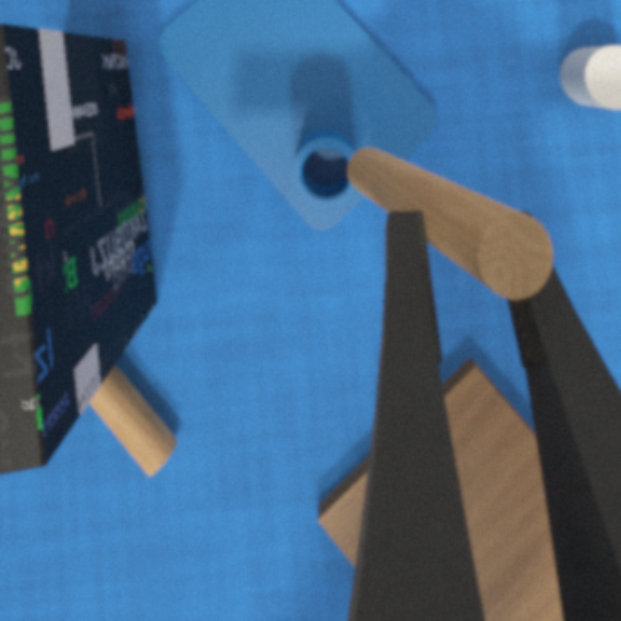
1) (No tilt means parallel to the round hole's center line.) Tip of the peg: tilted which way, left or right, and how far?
11.5° to the left
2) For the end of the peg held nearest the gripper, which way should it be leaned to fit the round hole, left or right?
left
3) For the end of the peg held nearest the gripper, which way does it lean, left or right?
right
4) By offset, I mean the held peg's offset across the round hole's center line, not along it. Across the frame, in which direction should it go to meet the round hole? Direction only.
left
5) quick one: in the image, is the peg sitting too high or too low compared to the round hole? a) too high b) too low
a
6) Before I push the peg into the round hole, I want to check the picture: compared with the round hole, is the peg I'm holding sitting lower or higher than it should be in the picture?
higher
